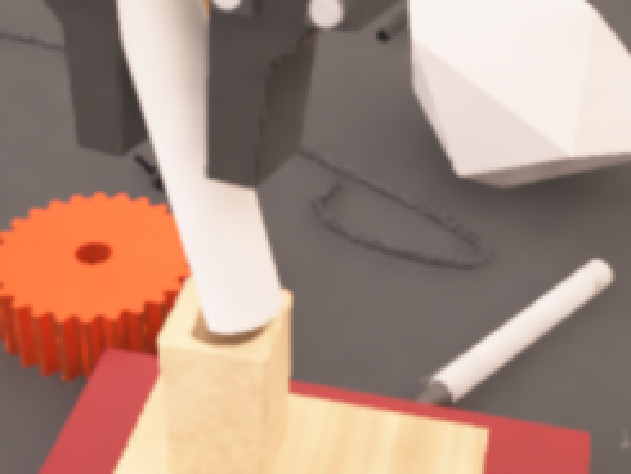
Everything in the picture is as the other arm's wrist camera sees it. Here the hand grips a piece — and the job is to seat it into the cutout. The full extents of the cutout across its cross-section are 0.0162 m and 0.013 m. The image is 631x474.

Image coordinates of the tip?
[242, 312]

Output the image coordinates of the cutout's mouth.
[226, 315]

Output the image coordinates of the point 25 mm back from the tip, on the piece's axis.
[206, 184]

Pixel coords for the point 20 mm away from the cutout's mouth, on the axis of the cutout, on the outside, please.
[223, 225]

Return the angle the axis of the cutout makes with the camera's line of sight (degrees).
50°

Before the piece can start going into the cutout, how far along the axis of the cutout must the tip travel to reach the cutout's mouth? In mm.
3.9 mm

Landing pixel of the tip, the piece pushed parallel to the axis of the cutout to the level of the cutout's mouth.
[242, 328]

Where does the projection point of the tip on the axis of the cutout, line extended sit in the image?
[225, 298]

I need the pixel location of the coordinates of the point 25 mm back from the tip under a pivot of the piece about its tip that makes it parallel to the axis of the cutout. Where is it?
[241, 194]

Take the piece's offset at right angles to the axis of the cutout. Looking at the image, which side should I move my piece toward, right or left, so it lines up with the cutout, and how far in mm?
Left, 3.0 mm

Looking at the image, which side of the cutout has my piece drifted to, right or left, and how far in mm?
Right, 3.0 mm

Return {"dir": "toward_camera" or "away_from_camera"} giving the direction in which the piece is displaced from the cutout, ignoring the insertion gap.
{"dir": "toward_camera"}

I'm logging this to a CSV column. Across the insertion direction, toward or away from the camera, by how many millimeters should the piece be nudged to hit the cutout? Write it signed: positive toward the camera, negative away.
-3.8

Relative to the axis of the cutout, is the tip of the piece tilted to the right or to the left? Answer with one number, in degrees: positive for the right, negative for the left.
13

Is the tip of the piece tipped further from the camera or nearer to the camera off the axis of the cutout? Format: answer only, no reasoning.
Nearer
